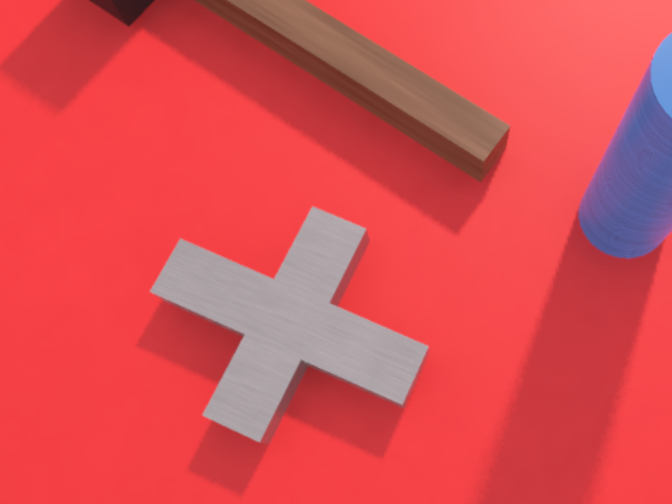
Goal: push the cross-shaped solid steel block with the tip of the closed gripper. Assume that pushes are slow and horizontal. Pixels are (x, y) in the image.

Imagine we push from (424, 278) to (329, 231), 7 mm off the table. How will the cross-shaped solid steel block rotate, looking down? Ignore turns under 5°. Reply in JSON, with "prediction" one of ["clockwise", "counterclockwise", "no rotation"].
{"prediction": "counterclockwise"}
